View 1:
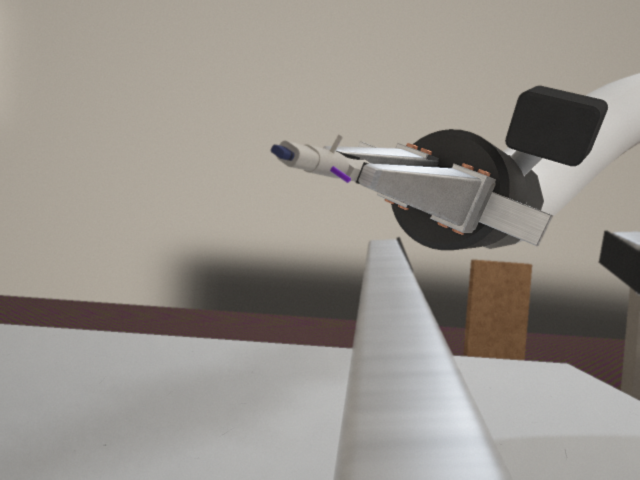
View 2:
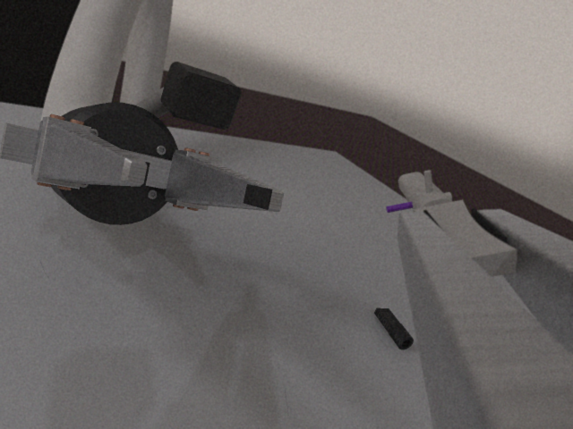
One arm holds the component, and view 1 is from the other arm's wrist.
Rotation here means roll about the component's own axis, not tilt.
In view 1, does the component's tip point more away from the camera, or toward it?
toward

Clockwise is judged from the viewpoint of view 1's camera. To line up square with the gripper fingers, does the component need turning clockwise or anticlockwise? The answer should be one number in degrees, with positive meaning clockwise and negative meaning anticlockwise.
-10
